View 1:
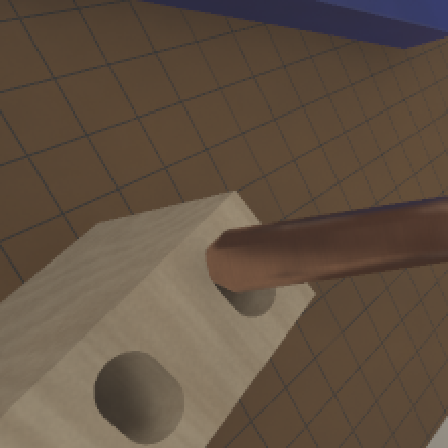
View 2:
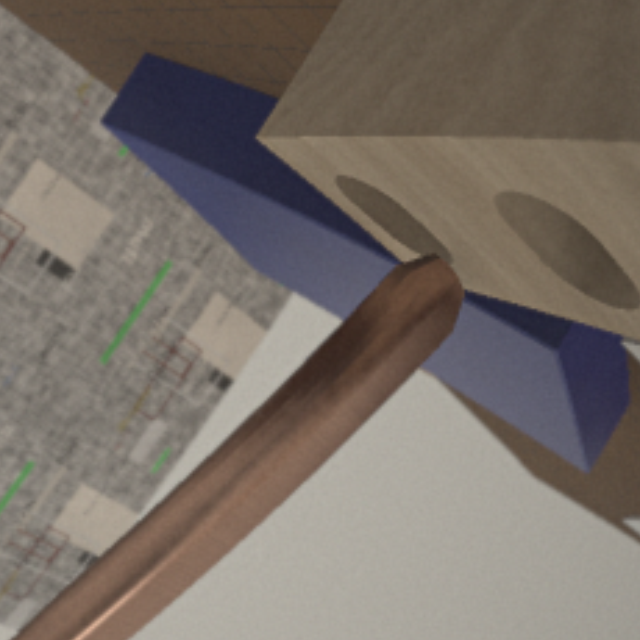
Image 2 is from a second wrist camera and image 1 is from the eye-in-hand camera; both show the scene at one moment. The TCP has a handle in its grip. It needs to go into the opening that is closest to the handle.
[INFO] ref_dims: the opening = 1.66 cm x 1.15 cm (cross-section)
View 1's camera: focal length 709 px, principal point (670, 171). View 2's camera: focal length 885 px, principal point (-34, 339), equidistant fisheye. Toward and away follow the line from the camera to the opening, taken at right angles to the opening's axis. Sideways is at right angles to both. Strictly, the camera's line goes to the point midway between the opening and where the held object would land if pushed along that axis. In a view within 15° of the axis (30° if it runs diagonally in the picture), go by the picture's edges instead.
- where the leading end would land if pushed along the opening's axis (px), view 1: (208, 265)
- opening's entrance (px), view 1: (244, 278)

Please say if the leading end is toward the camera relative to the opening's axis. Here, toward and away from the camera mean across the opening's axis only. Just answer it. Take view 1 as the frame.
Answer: yes

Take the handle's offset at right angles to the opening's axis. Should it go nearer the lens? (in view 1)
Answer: No

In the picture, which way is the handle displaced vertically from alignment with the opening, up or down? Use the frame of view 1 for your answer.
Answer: Up

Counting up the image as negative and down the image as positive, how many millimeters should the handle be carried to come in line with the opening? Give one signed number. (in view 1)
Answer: +3.9 mm
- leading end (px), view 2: (448, 274)

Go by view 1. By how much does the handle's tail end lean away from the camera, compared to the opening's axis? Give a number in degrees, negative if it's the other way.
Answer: 10.8

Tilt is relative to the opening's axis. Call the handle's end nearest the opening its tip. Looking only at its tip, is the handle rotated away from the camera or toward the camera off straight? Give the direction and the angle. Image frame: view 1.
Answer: Toward the camera, 10.8°
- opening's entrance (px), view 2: (394, 220)
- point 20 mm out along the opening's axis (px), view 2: (297, 373)
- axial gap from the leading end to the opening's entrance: 1.5 mm
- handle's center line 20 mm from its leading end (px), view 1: (318, 248)
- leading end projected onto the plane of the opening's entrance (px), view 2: (455, 262)
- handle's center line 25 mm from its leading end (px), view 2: (290, 437)

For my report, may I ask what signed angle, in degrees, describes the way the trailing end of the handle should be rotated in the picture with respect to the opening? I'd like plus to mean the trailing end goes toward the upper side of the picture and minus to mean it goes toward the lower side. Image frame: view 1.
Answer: +2.8°

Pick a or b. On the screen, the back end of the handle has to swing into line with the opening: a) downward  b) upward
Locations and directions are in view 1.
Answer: b
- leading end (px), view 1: (215, 263)

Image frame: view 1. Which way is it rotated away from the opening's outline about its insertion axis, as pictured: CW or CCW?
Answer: CW
